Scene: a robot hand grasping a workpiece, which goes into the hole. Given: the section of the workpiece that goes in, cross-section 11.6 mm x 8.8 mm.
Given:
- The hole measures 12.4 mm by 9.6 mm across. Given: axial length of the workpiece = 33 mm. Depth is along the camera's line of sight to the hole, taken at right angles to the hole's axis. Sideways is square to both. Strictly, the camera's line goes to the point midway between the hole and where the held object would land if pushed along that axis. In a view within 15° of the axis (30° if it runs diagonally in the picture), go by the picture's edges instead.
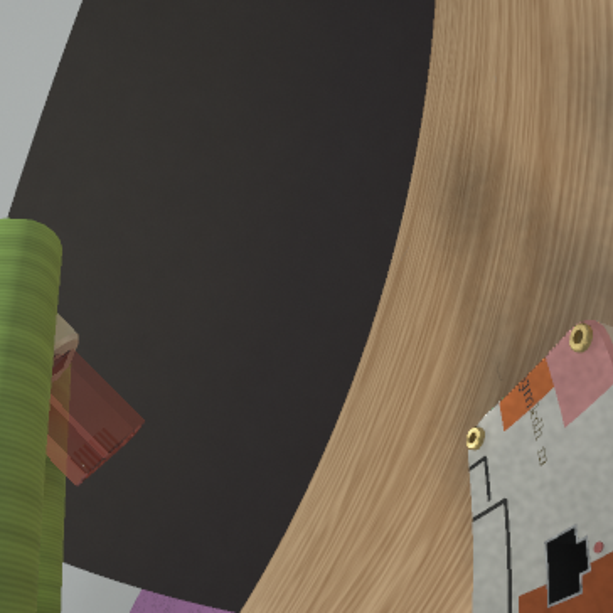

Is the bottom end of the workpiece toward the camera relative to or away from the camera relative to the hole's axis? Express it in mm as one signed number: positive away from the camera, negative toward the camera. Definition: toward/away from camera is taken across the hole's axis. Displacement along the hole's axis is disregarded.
2

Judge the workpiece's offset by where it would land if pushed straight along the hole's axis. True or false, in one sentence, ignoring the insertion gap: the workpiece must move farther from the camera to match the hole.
False, it must not move farther from the camera.

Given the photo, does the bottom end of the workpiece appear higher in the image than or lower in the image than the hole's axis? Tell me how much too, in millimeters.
5 mm higher

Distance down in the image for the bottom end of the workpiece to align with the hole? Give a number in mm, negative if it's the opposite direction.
5

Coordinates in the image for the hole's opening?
x=562, y=566

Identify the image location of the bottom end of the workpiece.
x=111, y=455

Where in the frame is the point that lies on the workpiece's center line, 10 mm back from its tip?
x=61, y=404

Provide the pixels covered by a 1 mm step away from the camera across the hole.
3.8

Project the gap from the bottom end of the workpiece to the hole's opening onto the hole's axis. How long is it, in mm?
84 mm

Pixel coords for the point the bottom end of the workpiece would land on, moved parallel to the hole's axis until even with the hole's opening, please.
x=560, y=541

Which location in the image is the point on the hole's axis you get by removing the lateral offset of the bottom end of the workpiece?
x=99, y=485
